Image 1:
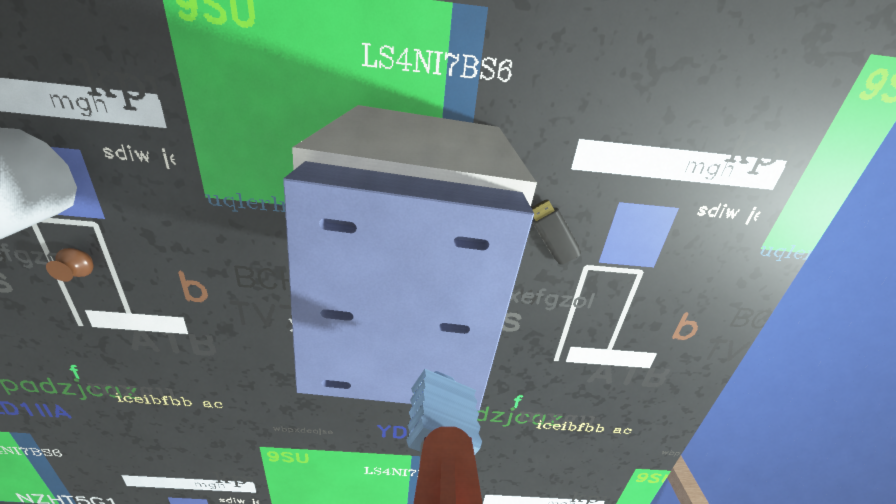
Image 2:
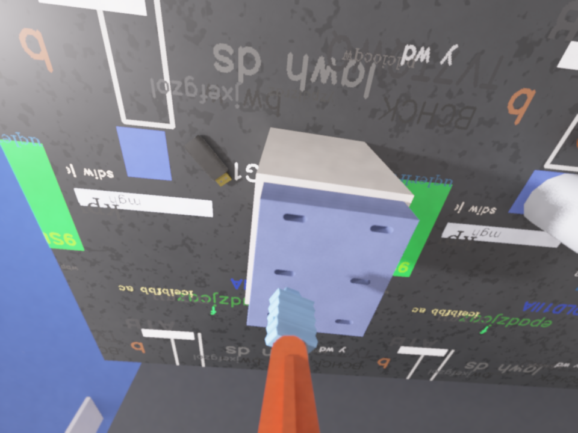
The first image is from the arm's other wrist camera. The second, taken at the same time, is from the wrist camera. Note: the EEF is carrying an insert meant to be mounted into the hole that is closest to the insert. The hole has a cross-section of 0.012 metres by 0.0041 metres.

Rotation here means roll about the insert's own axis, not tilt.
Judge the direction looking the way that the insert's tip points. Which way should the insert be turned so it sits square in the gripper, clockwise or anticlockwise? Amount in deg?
Anticlockwise, 29°

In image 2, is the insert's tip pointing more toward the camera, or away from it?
Away

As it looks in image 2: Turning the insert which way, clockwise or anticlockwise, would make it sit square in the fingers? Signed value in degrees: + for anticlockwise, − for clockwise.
29
